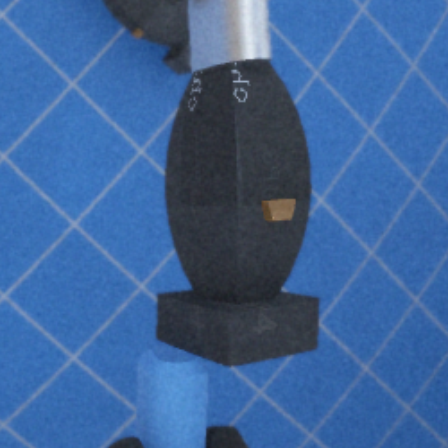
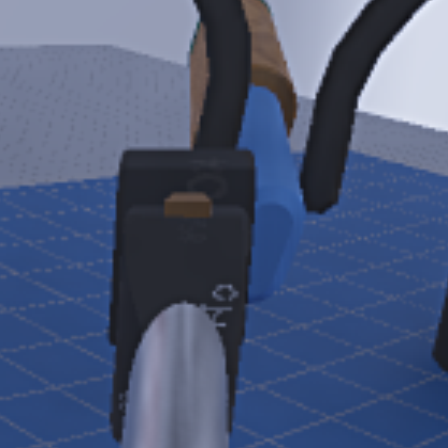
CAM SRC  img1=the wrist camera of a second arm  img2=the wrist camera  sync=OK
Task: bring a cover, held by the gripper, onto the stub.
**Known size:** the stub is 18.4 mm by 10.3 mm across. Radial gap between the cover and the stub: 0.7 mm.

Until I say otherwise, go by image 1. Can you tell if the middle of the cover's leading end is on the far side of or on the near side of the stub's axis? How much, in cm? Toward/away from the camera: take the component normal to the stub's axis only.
0.4 cm to the far side

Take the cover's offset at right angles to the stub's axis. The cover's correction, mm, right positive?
-10 mm

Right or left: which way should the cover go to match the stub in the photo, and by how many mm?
Left, 10 mm

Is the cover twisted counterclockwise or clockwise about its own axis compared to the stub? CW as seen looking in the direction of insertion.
Counterclockwise

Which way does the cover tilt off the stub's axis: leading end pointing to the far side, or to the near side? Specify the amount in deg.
0°
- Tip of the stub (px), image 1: (172, 353)
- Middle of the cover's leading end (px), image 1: (233, 345)
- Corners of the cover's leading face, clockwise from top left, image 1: (153, 339), (237, 327), (321, 349), (228, 368)
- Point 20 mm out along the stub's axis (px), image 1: (174, 239)
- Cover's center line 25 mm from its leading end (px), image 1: (234, 205)
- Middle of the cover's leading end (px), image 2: (182, 237)
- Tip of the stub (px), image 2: (260, 250)
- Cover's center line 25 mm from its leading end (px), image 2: (180, 307)
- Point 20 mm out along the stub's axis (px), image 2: (267, 305)
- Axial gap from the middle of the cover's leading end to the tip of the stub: 0.0 cm
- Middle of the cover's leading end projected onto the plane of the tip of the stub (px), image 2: (182, 237)
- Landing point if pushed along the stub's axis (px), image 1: (233, 346)

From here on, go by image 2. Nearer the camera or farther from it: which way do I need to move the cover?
Farther from it.
